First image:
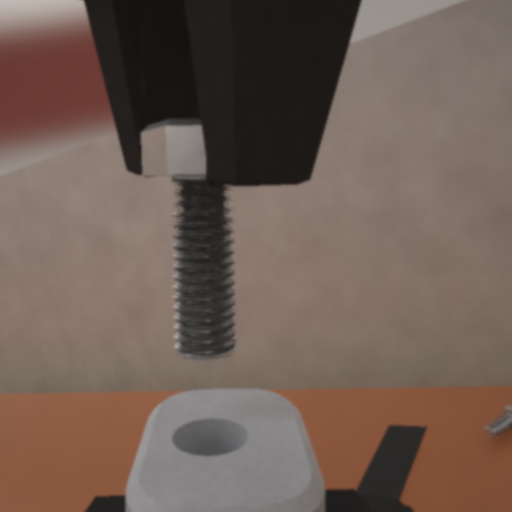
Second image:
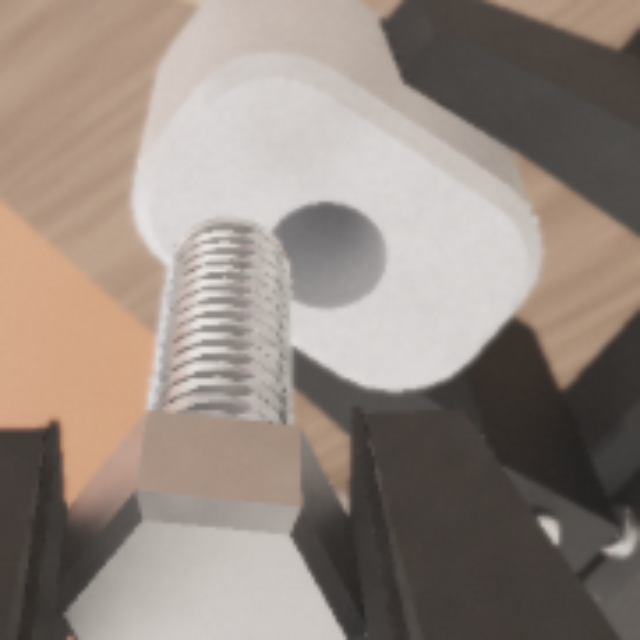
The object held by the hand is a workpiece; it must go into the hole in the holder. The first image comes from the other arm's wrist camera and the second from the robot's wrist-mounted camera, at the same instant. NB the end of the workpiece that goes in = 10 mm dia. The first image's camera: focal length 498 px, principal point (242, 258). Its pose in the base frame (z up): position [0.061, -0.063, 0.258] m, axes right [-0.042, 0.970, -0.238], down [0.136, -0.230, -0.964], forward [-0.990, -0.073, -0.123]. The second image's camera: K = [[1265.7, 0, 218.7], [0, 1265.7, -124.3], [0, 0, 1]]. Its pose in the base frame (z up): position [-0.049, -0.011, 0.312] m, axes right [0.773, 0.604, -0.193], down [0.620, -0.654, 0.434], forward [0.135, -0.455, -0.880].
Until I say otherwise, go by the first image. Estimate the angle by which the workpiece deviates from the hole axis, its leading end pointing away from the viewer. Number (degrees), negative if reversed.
0

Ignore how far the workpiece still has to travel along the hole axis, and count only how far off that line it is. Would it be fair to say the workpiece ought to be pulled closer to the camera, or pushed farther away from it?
pulled

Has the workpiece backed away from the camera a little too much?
Yes

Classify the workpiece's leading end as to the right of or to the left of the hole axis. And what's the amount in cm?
Left, 0.1 cm
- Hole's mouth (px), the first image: (210, 435)
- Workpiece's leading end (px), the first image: (205, 351)
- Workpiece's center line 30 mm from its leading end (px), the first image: (202, 158)
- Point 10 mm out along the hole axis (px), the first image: (209, 368)
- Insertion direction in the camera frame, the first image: [0.01, 0.99, 0.14]
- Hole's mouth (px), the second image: (326, 256)
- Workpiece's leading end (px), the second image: (229, 267)
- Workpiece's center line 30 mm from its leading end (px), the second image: (210, 559)
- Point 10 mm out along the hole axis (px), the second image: (330, 324)
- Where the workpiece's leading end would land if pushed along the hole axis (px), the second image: (233, 207)
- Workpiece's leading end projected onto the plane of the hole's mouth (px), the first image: (206, 407)

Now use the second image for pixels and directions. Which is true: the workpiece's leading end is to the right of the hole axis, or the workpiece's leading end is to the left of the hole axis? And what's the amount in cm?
Left, 0.8 cm

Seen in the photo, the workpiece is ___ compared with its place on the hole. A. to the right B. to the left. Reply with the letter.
B
